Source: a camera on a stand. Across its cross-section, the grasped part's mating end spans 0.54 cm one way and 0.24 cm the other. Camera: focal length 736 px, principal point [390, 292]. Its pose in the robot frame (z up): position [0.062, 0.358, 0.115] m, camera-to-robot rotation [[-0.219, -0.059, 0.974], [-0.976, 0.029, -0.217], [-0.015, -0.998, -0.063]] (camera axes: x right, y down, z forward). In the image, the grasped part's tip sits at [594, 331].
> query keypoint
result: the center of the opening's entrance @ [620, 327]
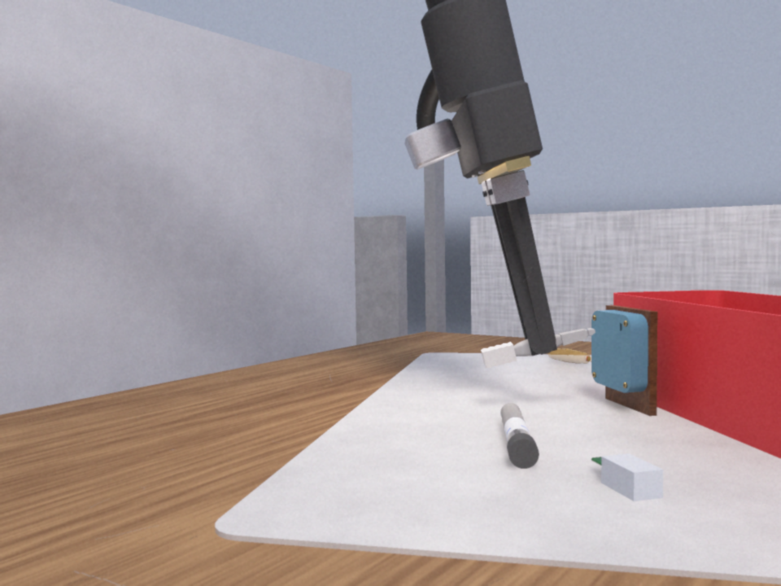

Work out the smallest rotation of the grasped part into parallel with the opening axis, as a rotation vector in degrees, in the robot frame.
[13, 0, 12]
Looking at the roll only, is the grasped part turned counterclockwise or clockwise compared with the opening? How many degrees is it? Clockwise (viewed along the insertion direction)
Hard to tell from this view: probably between 24.0 deg clockwise and 33.0 deg counterclockwise. A closer look or another angle would help.
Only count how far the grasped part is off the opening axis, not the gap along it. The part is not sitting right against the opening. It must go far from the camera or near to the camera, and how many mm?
Near to the camera, by 13 mm.
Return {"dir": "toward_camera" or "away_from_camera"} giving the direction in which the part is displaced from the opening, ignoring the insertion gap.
{"dir": "away_from_camera"}
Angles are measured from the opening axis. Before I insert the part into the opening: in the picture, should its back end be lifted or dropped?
Lifted
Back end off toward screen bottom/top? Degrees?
Toward screen bottom, 11.7°
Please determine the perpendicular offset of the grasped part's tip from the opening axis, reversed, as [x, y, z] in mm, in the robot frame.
[-12.5, 0.0, 3.5]
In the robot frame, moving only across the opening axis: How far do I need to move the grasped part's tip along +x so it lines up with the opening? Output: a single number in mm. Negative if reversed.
-13
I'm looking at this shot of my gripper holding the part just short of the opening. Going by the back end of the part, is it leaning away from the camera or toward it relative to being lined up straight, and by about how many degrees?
Away from the camera, 13.8°
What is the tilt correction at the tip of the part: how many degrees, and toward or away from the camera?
13.8° away from the camera
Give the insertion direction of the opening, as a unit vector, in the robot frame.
[0.00, -1.00, 0.00]
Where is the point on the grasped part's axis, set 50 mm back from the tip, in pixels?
[524, 348]
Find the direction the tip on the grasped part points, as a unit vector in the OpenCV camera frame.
[0.97, -0.24, -0.01]
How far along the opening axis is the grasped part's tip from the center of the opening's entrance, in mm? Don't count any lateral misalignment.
12 mm
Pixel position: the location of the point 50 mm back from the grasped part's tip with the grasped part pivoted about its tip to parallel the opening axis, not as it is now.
[526, 333]
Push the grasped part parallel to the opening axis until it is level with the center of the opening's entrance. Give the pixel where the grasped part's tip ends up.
[611, 330]
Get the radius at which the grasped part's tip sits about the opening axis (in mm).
13 mm
